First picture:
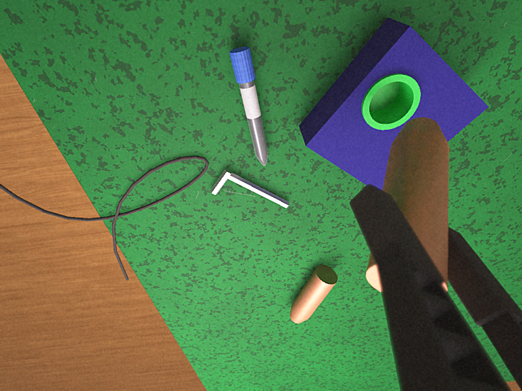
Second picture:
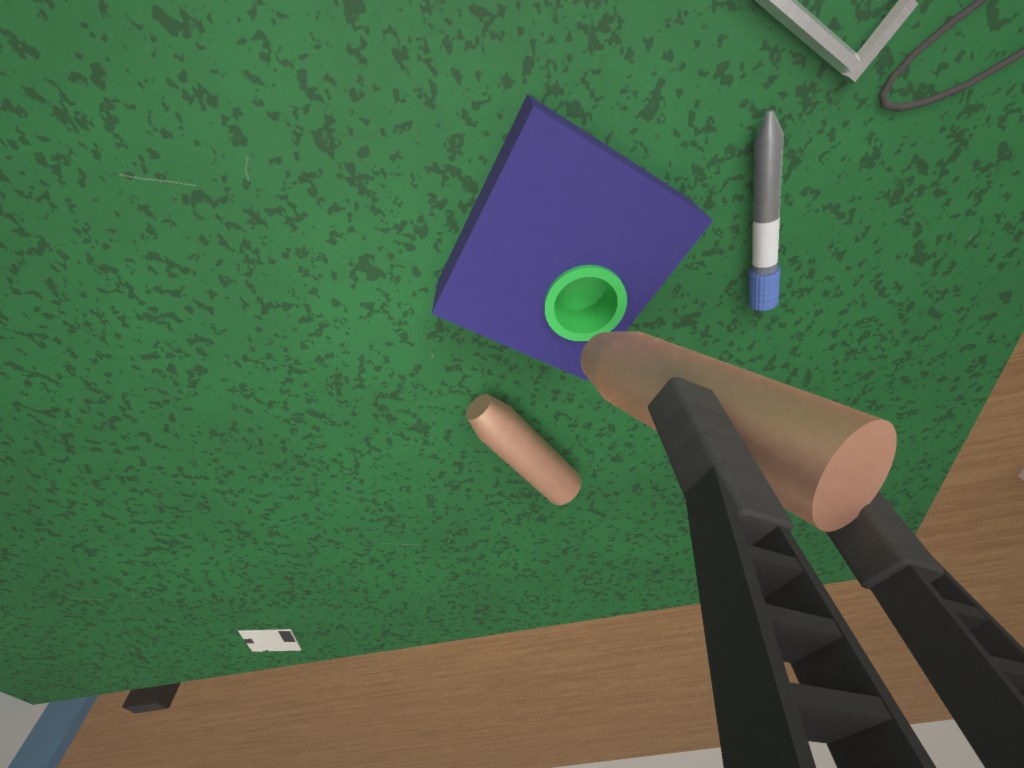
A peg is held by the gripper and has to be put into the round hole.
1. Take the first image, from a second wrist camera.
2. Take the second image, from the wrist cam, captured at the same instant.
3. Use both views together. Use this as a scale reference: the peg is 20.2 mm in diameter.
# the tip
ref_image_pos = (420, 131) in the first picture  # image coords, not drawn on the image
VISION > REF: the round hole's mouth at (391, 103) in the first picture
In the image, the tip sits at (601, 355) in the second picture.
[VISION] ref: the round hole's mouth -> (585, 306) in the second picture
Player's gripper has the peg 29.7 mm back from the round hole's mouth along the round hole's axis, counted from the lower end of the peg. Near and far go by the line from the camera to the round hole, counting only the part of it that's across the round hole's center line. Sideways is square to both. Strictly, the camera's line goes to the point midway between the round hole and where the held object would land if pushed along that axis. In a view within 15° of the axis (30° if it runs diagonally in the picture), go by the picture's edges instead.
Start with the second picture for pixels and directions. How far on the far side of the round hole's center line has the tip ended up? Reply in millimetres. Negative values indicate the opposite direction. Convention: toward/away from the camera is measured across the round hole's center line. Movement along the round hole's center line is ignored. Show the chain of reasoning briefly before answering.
The second picture: tip at (601, 355), round hole at (585, 306)
The first picture: tip at (420, 131), round hole at (391, 103)
Let g be the gap along the axis, d the offset away from the second picture's camera, and s the offset to the right in the second picture
s ≈ -0.4 mm
In the second picture it looks 14.7 mm out along the axis: 0.51 g + 0.86 d = 14.7
In the first picture it looks 16.5 mm out along the axis: 0.54 g - 0.68 d - 0.5 s = 16.5
Solving: g = 29.6 mm, d = -0.5 mm
=> -0.5
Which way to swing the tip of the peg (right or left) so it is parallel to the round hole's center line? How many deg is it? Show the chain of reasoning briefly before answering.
Tip at (601, 355)
50 mm back along its center line: (750, 427)
If it were straight, that would be at (648, 496)
The difference has a component of 119.8 px right
At about 5.25 px/mm, that's 119.8 / 5.25 = 22.8 mm
Its rear end leans asin(22.8 / 50) = 27° that way, so its tip points left
=> right, 27°
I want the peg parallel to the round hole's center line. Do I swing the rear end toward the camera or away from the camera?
away
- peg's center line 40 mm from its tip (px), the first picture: (412, 203)
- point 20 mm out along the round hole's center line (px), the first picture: (409, 121)
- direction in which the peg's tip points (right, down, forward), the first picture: [0.37, -0.73, 0.58]
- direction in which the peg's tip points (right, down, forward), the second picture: [-0.43, -0.33, 0.84]
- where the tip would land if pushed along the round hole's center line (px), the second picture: (584, 305)
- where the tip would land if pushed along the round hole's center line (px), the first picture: (392, 104)
